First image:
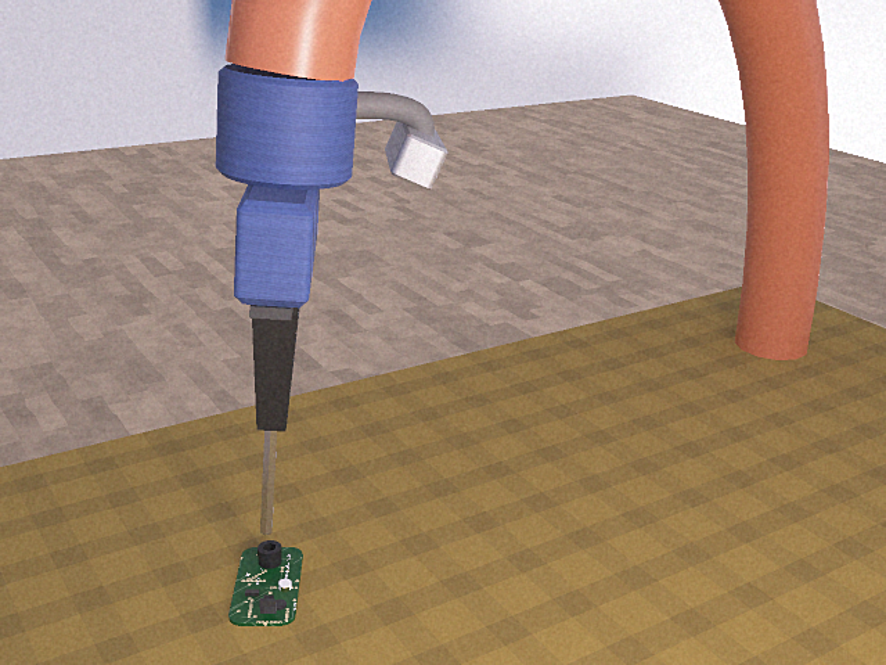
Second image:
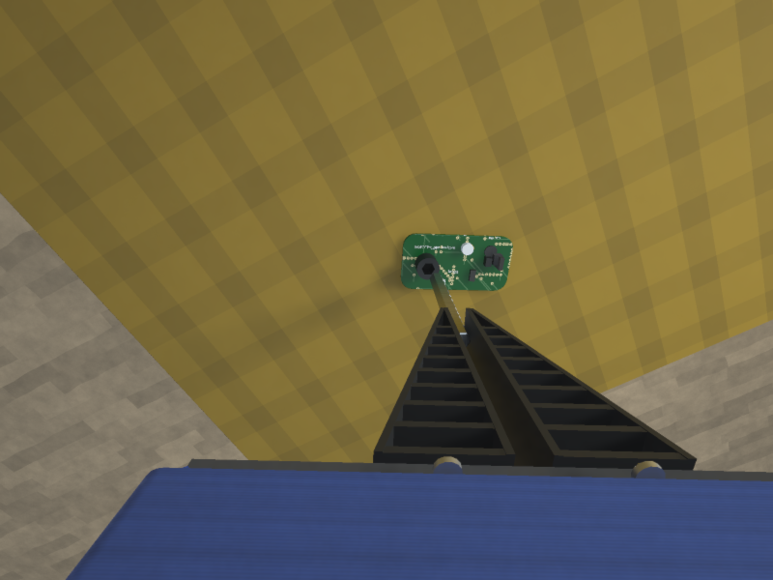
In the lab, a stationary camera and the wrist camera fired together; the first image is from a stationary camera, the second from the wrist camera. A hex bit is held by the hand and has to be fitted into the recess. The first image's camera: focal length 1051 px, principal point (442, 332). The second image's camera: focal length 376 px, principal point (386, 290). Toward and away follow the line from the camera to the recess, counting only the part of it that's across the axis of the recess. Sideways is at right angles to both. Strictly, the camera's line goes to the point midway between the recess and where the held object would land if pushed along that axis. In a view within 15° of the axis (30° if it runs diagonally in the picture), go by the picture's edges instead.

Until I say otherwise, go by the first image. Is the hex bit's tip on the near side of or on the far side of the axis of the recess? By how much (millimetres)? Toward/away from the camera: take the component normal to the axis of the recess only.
2.4 mm to the near side

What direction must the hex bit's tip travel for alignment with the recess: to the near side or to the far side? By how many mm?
2.4 mm to the far side

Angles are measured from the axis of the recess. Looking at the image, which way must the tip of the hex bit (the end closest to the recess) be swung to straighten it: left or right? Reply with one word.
right

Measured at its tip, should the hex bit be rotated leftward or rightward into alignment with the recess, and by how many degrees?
Rightward, 4°

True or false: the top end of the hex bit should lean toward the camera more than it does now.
True

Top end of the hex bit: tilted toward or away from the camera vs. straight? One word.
away
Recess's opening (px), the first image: (269, 547)
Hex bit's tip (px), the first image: (266, 532)
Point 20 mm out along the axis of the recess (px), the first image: (268, 518)
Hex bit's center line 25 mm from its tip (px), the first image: (267, 493)
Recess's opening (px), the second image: (428, 269)
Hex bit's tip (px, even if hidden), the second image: (436, 278)
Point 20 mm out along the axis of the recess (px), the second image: (434, 281)
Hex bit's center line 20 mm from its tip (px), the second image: (440, 289)
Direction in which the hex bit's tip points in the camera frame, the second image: [0.01, -0.32, 0.95]
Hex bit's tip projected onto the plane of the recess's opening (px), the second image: (432, 271)
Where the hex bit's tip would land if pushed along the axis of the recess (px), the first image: (266, 549)
